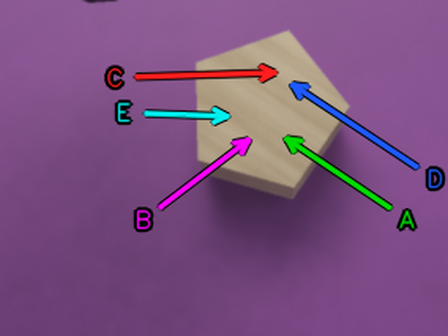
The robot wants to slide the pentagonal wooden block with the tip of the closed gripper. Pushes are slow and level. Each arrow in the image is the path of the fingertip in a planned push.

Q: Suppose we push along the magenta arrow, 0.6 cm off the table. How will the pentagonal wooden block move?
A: It slides along with almost no turn.
